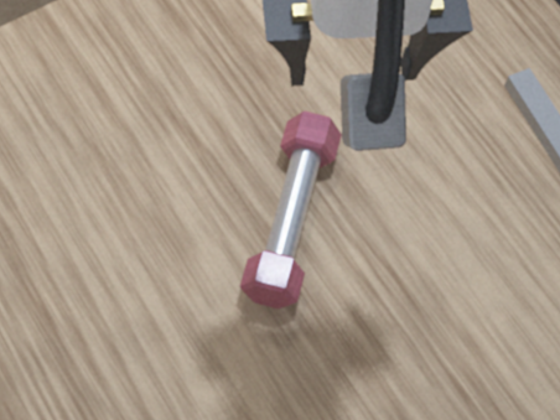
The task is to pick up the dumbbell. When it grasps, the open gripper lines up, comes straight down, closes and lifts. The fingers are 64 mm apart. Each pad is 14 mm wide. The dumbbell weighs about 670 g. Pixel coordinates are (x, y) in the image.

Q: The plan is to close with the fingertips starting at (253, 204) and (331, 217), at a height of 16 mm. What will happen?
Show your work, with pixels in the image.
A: Way in: clear.
The fingers overlap it by 16 mm from their tips.
Width at the pads: 24 mm
Once gripped, the pads press on it about 5° from head-on.
Weight: about 670 g
Center of mass: (292, 208), 1 mm horizontally from the middle of where it's gripped
The pads can hold that.
Answer: It's held firmly, and lifts cleanly.
